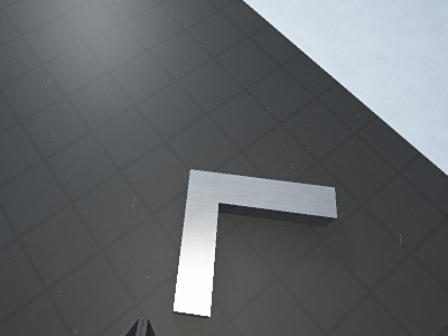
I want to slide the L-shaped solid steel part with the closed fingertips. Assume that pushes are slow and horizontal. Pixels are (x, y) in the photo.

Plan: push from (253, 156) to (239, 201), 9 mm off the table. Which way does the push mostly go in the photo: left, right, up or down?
down

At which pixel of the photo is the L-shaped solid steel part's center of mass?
(233, 221)

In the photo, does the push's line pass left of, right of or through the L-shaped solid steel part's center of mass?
Through it

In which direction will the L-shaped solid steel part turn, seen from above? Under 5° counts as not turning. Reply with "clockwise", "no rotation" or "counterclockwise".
no rotation
